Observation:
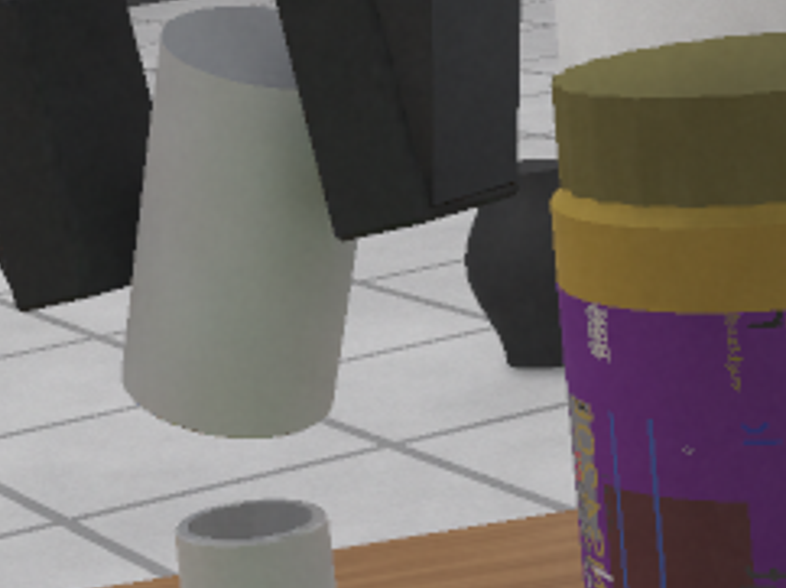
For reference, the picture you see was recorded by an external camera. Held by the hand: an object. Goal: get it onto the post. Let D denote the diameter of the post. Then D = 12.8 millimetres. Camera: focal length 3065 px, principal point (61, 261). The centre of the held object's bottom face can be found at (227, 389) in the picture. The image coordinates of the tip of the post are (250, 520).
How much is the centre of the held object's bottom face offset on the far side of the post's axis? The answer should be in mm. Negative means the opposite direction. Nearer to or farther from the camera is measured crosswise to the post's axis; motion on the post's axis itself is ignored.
3.6
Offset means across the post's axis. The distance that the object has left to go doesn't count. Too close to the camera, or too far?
Too far.
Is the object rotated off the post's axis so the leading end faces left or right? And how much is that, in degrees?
Left, 12°
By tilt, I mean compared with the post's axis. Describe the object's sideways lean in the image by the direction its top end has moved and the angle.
Right, 12°
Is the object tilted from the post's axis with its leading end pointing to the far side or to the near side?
Far side
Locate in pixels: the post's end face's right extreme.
(327, 512)
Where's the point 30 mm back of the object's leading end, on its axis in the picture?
(271, 54)
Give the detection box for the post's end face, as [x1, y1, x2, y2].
[174, 498, 327, 543]
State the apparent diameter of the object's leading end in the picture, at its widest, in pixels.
213 px
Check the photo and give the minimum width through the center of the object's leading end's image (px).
97 px
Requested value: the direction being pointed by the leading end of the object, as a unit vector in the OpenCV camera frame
[-0.10, 0.90, 0.42]
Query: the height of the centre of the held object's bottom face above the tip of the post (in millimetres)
10.5 mm
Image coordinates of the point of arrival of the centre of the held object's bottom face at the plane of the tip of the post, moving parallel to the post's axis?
(240, 509)
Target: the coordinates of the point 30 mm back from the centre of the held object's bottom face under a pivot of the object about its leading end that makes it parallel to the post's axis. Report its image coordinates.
(187, 33)
